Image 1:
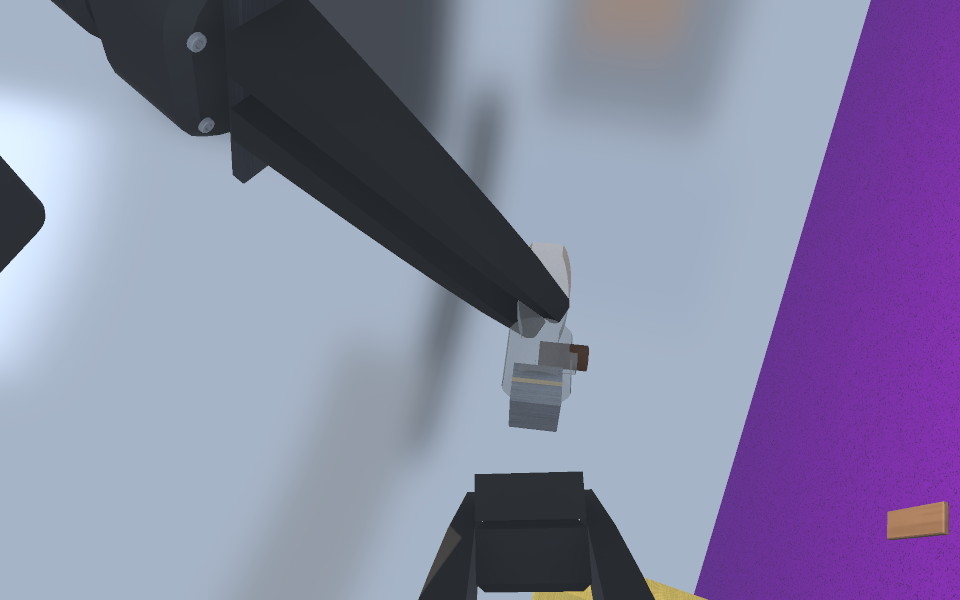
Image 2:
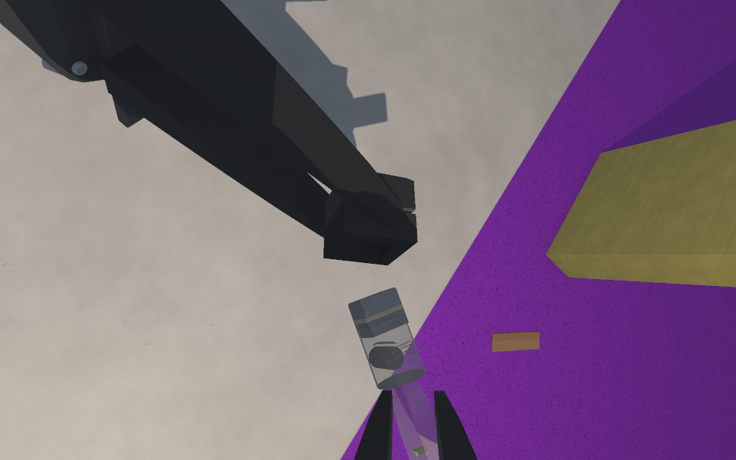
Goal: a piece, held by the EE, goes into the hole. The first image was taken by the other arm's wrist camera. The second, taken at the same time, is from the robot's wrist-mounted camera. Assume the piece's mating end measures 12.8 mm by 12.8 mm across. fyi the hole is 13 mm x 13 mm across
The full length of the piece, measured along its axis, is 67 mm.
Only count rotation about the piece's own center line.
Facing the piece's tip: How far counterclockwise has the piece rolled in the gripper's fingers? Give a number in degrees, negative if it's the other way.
26
